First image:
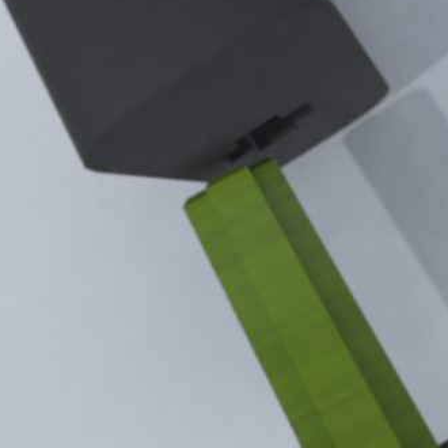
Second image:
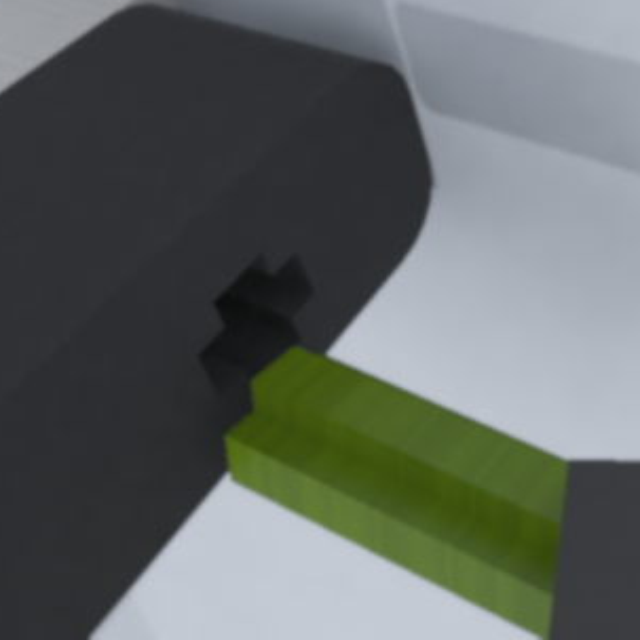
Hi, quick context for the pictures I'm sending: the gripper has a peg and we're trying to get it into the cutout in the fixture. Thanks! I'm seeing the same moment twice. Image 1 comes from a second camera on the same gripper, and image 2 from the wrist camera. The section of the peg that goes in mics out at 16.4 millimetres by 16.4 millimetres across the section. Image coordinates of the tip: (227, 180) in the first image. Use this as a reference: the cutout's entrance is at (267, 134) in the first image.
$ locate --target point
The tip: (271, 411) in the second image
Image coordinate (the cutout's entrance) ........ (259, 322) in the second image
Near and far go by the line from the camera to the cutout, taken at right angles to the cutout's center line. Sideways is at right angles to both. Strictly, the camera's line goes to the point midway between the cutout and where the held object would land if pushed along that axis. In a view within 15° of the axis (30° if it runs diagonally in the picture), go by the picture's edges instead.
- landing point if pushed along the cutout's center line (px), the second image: (247, 400)
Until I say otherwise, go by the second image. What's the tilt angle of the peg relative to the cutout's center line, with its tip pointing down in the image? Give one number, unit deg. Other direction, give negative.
-1
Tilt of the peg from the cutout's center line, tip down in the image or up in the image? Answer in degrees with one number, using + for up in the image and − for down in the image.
1
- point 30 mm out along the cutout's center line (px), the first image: (373, 302)
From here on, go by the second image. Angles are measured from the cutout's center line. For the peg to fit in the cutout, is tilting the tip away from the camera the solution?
Yes
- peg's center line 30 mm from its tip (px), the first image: (325, 365)
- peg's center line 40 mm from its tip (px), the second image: (542, 538)
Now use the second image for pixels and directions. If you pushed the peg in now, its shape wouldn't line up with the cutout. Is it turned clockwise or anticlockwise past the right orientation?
It's turned clockwise past it.
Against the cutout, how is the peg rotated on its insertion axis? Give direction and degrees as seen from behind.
Clockwise 15°
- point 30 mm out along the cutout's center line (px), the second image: (455, 399)
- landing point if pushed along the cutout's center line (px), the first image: (215, 159)
